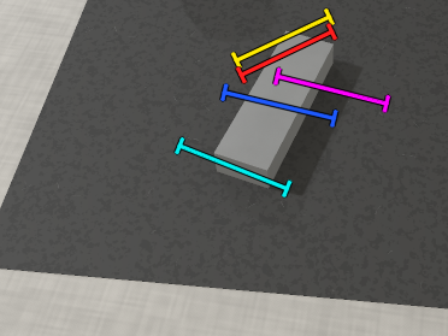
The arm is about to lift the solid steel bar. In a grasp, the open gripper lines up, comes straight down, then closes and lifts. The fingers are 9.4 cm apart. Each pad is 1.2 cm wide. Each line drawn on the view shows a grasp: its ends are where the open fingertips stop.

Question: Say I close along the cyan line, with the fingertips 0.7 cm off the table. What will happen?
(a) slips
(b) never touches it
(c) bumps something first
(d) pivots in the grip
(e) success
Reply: d
